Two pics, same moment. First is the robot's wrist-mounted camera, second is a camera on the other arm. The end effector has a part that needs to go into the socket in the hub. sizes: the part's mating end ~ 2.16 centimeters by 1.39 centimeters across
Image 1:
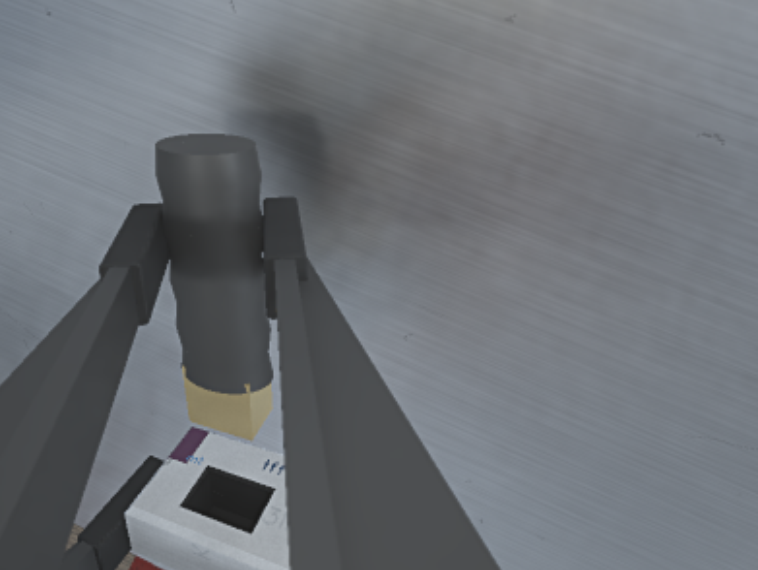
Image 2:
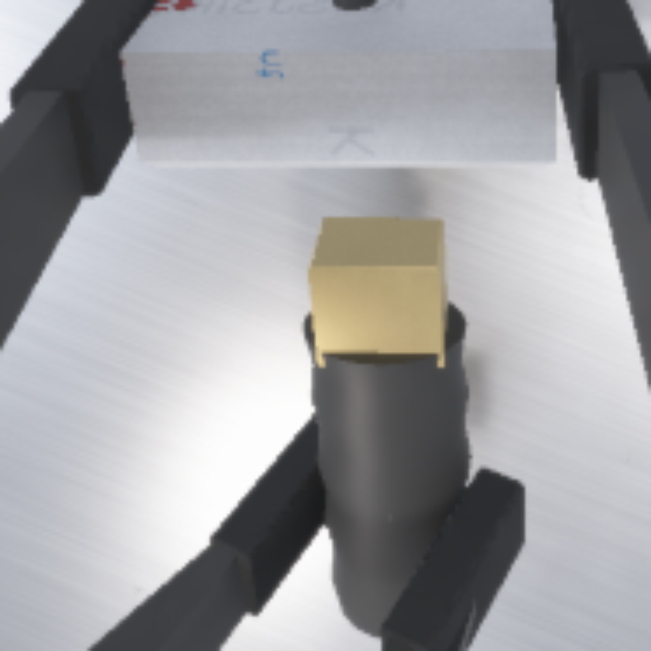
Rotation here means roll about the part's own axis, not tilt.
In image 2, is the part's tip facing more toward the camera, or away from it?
Toward
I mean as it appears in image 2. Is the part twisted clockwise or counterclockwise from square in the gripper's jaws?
Counterclockwise
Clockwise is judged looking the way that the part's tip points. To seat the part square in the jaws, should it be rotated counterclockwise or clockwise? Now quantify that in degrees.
Counterclockwise, 25.4°
